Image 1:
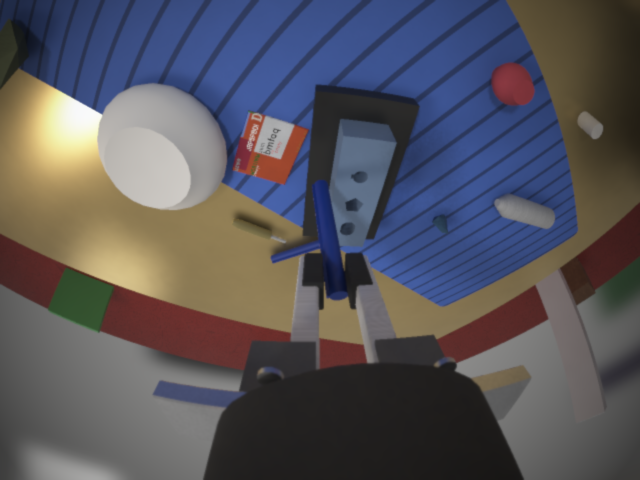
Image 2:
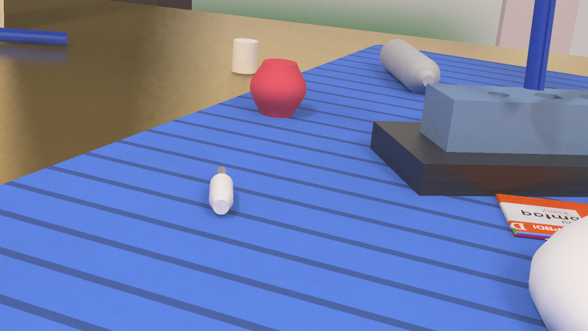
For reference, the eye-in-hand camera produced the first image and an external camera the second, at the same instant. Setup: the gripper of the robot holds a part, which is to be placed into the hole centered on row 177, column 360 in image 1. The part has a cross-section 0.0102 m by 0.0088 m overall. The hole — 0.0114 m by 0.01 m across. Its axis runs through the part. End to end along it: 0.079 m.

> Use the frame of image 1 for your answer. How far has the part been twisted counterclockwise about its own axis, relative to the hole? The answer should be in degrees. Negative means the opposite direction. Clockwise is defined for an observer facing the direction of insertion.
6
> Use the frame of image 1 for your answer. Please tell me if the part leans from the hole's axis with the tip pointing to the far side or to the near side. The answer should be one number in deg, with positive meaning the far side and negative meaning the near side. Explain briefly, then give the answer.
If it were straight, the part would be seen about 39° from end-on
It's seen about 40° from end-on
Its back end leans 40 - 39 = 1° to the far side, so its tip points to the near side
So: -1
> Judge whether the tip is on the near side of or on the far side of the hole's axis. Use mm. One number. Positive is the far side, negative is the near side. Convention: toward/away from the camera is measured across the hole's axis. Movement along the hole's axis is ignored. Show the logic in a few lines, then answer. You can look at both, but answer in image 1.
Image 1: tip at (321, 185), hole at (360, 177)
Image 2: tip at (533, 88), hole at (498, 93)
Let g be the gap along the axis, d the offset away from image 1's camera, and s the offset to the right in image 1
s ≈ -26.2 mm
In image 1 it looks -0.1 mm out along the axis: 0.62 g + 0.78 d + 0.09 s = -0.1
In image 2 it looks 4.4 mm out along the axis: 0.98 g + 0.13 d + 0.14 s = 4.4
Solving: g = 8.8 mm, d = -4.1 mm
So: -4.1
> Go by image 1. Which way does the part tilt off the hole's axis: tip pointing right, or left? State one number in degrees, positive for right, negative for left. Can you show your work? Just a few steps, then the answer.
Tip at (321, 185)
50 mm back along its center line: (331, 246)
If it were straight, that would be at (322, 246)
The difference has a component of 8.3 px right
At about 1.94 px/mm, that's 8.3 / 1.94 = 4.3 mm
Its back end leans asin(4.3 / 50) = 5° that way, so its tip points left
So: -5
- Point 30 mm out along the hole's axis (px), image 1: (366, 208)
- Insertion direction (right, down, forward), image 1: [-0.01, -0.77, 0.64]
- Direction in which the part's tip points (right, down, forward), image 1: [-0.10, -0.77, 0.63]
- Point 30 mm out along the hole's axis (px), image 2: (509, 30)
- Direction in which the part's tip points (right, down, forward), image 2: [-0.07, 0.97, 0.22]
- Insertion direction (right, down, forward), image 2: [-0.09, 0.95, 0.30]
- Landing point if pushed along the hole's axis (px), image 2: (530, 108)
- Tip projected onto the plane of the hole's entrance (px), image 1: (320, 176)
